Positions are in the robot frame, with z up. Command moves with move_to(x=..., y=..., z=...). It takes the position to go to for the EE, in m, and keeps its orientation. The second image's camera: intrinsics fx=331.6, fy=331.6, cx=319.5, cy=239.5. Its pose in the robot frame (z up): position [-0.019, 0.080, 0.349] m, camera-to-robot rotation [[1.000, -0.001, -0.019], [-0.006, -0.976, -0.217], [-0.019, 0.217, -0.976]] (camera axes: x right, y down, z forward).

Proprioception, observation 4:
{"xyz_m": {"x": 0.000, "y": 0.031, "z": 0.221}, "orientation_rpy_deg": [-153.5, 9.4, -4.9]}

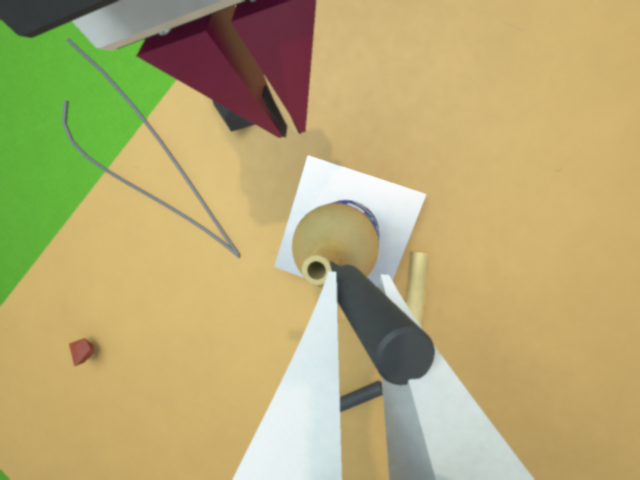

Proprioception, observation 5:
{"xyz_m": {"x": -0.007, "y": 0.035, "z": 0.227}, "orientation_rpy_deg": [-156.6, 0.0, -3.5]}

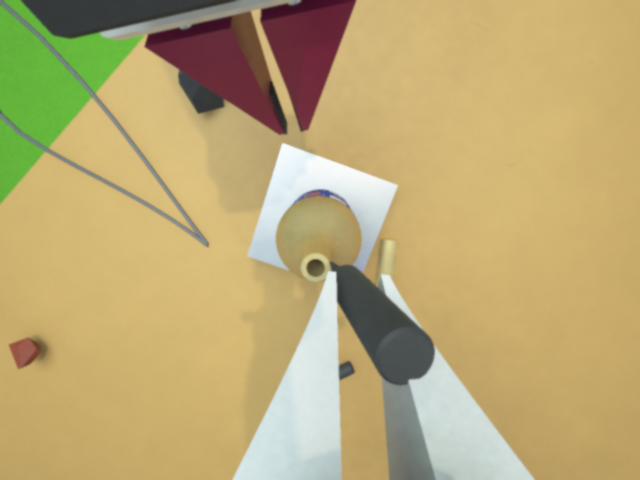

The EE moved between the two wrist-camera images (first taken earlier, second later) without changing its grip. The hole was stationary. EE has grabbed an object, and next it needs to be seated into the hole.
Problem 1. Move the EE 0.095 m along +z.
move_to(x=-0.007, y=0.035, z=0.322)
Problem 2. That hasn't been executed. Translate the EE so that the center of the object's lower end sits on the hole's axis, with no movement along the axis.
move_to(x=-0.015, y=0.030, z=0.227)
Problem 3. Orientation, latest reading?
[-156.6, 0.0, -3.5]
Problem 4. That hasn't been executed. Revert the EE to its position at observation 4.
move_to(x=0.000, y=0.031, z=0.221)
